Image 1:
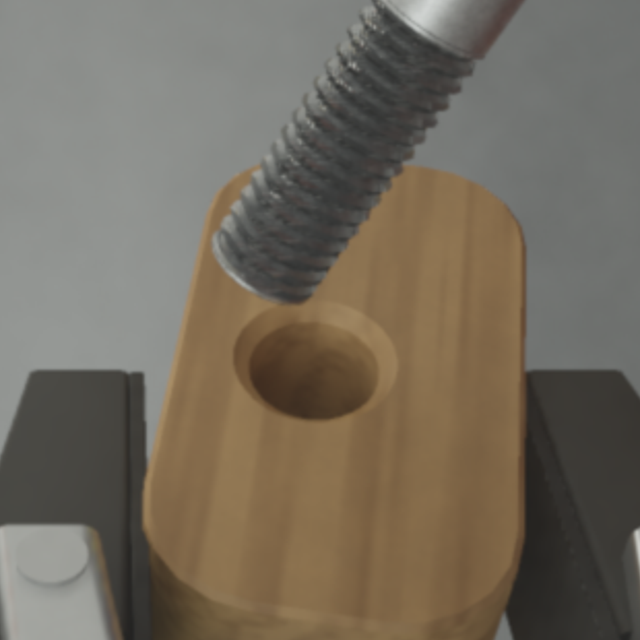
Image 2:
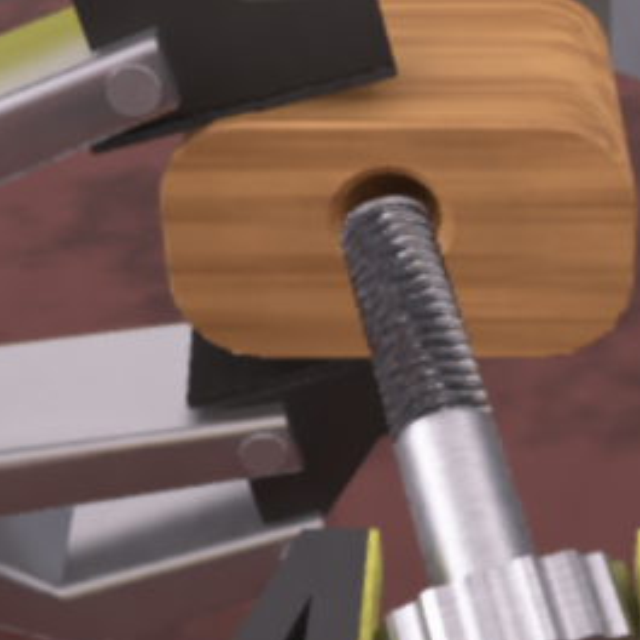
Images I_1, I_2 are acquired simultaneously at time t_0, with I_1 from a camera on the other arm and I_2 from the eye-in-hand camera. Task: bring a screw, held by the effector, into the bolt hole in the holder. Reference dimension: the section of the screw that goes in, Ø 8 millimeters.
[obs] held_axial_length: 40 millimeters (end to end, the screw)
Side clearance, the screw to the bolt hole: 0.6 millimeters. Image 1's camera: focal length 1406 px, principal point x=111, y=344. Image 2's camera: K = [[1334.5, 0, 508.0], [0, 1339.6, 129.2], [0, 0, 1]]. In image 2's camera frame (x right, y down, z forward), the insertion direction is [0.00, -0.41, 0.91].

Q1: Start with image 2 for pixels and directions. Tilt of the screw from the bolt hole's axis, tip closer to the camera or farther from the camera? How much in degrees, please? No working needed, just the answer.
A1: closer, 24°
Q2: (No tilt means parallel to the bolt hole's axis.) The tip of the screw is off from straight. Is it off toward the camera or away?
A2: toward
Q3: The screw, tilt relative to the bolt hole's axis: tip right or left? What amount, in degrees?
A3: left, 21°
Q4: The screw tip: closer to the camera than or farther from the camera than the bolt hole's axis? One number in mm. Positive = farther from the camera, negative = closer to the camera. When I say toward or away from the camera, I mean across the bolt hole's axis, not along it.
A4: -4
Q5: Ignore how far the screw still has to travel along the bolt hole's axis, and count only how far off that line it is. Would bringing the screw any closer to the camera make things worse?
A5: Yes
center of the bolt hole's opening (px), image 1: x=314, y=359
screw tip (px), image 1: x=259, y=269
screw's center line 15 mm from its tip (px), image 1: x=384, y=88
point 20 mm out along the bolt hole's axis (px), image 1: x=338, y=141
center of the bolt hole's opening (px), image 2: x=390, y=224
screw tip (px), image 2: x=383, y=223
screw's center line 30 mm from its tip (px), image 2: x=480, y=560
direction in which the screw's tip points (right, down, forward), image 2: [-0.28, -0.75, 0.60]
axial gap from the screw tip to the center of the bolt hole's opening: 8 mm
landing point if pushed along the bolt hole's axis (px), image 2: x=391, y=181
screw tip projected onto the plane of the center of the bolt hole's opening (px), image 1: x=254, y=348
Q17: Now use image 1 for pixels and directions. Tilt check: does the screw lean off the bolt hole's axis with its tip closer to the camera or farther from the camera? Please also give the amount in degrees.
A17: closer, 17°
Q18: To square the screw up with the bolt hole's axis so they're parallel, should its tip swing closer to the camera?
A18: no
